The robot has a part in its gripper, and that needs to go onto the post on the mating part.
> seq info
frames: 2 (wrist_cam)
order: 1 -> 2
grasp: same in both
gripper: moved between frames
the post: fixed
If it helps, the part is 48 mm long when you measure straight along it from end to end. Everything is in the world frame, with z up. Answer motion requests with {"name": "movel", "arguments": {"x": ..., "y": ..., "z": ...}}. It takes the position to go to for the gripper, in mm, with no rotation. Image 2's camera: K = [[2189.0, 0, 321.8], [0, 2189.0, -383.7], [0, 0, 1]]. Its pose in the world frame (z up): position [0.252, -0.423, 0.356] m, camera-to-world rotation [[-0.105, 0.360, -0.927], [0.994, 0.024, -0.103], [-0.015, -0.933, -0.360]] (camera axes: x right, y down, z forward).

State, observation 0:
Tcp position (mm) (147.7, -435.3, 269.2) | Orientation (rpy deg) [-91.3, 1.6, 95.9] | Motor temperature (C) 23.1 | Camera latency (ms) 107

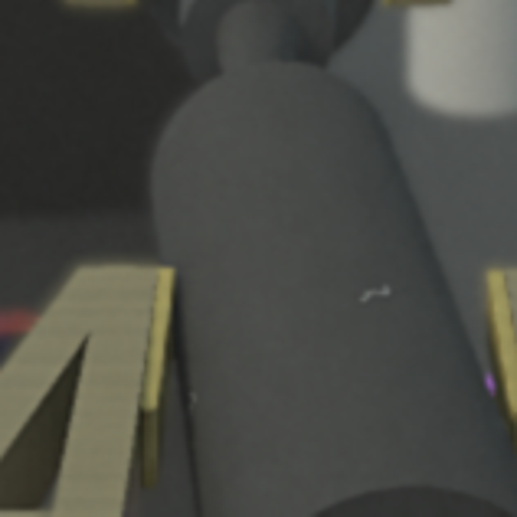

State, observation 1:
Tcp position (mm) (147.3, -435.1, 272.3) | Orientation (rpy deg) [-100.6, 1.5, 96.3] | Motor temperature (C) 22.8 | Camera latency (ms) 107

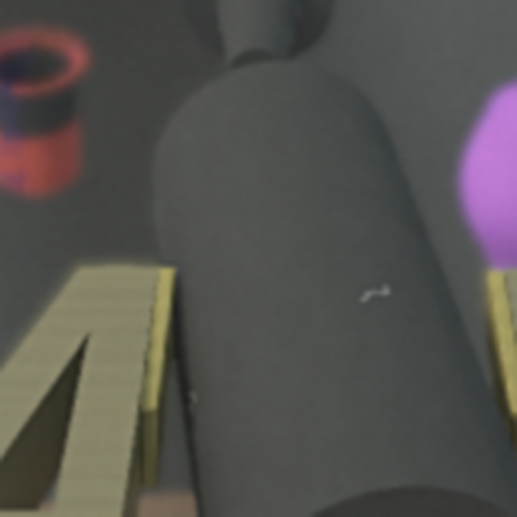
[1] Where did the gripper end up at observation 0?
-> (147.7, -435.3, 269.2)

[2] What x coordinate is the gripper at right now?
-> 147.3
